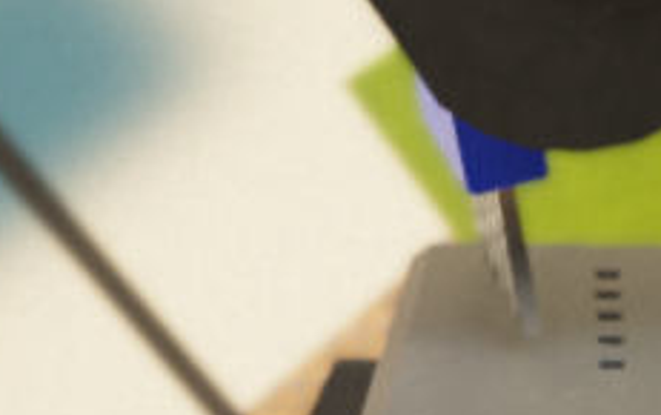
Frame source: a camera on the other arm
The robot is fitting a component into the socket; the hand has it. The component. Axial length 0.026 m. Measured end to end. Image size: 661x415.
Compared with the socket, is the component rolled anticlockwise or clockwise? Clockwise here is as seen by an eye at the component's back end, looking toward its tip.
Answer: Anticlockwise

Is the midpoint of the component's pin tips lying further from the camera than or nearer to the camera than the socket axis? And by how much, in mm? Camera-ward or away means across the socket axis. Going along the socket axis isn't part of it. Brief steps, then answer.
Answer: Tip at (510, 293), socket at (608, 314)
Gap along the axis ≈ 1.1 mm
Pushed straight in, it lands at (510, 309)
Its miss has a component of 3.4 px further from the camera
Scale that way ≈ 6.3 px/mm
Offset = 3.4 / 6.3 = 0.5 mm
Final answer: 0.5 mm further

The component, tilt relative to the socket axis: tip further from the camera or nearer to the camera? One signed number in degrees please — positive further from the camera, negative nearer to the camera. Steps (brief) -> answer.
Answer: If it were straight, the component would be seen about 68° from end-on
It's seen about 69° from end-on
Its back end leans 69 - 68 = 1° further from the camera, so its tip points nearer to the camera
Final answer: -1

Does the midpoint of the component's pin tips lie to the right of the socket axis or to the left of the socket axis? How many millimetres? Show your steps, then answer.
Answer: Tip at (510, 293), socket at (608, 314)
Gap along the axis ≈ 1.1 mm
Pushed straight in, it lands at (510, 309)
Its miss has a component of 98.4 px to the left
Scale that way ≈ 16.01 px/mm
Offset = 98.4 / 16.01 = 6.1 mm
Final answer: 6.1 mm left

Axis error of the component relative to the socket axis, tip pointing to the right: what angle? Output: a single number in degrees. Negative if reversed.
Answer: 10

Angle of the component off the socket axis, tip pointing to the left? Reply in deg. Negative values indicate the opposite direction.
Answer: -10

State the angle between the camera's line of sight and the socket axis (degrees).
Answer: 67

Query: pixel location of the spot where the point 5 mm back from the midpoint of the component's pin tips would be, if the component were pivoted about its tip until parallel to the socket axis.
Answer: (510, 215)
